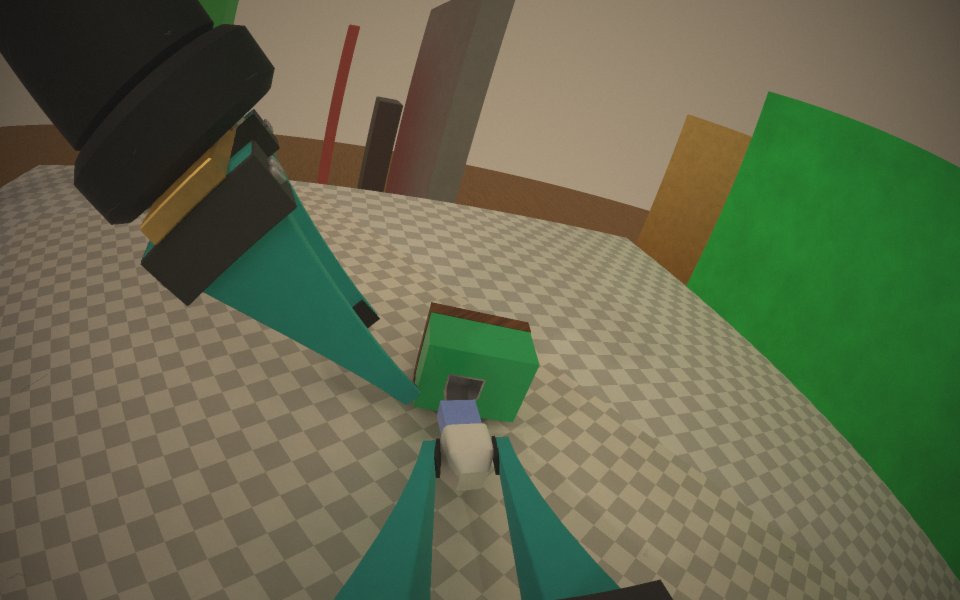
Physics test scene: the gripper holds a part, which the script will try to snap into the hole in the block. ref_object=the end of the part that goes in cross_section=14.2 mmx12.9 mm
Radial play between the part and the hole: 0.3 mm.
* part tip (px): (454, 412)
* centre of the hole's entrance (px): (462, 391)
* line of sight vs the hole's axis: 42 degrees
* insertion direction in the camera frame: [-0.06, -0.50, 0.86]
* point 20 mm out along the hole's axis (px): (464, 427)
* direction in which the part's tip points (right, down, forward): [-0.23, -0.57, 0.79]
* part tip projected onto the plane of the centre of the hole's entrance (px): (453, 385)
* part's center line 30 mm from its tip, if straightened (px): (456, 477)
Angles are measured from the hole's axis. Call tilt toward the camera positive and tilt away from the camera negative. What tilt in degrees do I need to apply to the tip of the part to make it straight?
-6°
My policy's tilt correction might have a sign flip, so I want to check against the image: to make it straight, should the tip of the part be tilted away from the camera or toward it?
The tip should be tilted away from the camera.
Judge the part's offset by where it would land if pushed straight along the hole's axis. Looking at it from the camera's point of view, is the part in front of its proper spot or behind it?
front
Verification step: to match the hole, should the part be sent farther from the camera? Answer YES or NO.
YES
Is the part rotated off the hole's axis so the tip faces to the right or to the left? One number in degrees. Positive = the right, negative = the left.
-10
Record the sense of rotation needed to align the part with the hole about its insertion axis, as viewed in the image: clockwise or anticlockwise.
clockwise
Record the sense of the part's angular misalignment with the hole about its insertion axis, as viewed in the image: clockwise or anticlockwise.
anticlockwise
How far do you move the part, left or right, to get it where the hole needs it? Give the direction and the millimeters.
3.4 mm right
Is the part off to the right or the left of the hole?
It's off to the left.
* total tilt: 11 degrees
